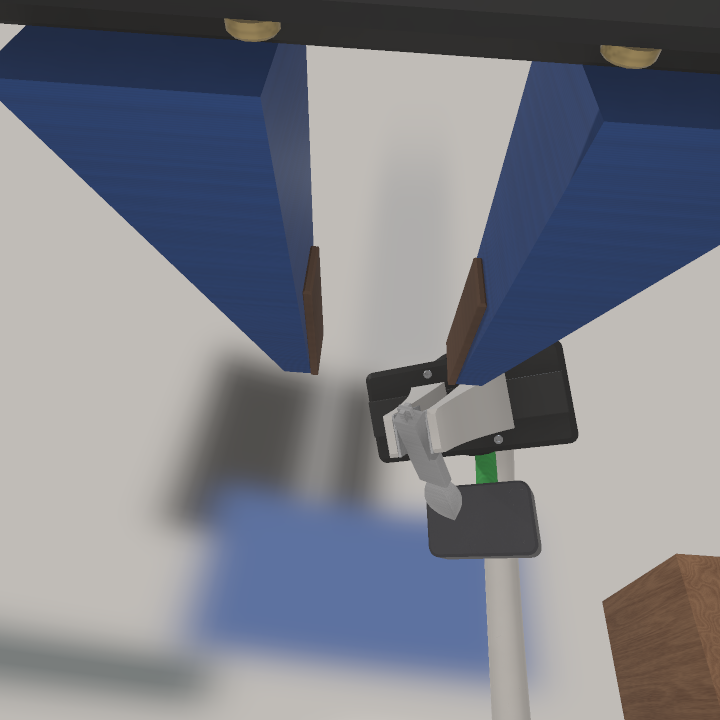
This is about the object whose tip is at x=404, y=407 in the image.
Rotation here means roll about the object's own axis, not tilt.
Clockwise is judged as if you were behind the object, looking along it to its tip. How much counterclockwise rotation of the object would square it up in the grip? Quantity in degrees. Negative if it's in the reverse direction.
-24

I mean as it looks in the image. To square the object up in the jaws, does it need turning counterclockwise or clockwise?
counterclockwise

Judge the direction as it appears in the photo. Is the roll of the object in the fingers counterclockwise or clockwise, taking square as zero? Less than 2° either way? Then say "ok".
clockwise

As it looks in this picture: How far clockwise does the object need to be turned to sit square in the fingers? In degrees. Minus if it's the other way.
-24
